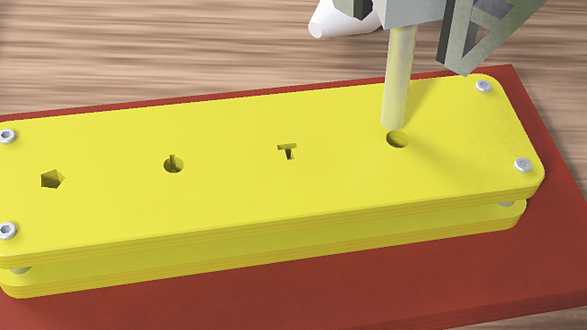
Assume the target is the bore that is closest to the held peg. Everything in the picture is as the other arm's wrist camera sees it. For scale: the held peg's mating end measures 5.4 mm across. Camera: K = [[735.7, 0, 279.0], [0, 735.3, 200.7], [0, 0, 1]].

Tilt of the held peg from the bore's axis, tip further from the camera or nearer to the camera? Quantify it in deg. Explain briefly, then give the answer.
If it were straight, the held peg would be seen about 43° from end-on
It's seen about 39° from end-on
Its top leans 43 - 39 = 4° nearer to the camera, so its tip points further from the camera
Answer: further, 4°
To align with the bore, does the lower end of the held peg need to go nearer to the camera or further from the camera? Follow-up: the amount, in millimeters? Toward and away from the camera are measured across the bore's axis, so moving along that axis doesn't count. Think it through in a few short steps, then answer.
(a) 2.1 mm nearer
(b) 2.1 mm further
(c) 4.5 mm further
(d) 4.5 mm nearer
Tip at (392, 123), bore at (397, 139)
Gap along the axis ≈ 2.3 mm
Pushed straight in, it lands at (390, 129)
Its miss has a component of 6.7 px further from the camera
Scale that way ≈ 3.13 px/mm
Offset = 6.7 / 3.13 = 2.1 mm
Answer: a
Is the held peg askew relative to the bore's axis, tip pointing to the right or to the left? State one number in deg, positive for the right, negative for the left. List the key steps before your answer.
Tip at (392, 123)
30 mm back along its center line: (403, 28)
If it were straight, that would be at (421, 24)
The difference has a component of 15.2 px to the left
At about 4.99 px/mm, that's 15.2 / 4.99 = 3.0 mm
Its top leans asin(3.0 / 30) = 6° that way, so its tip points to the right
Answer: +6
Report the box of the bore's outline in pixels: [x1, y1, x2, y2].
[385, 130, 409, 148]
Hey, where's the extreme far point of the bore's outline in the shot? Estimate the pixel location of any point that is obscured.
(400, 130)
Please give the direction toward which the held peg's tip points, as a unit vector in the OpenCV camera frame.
[0.05, 0.55, 0.84]
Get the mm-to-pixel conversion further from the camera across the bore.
3.2
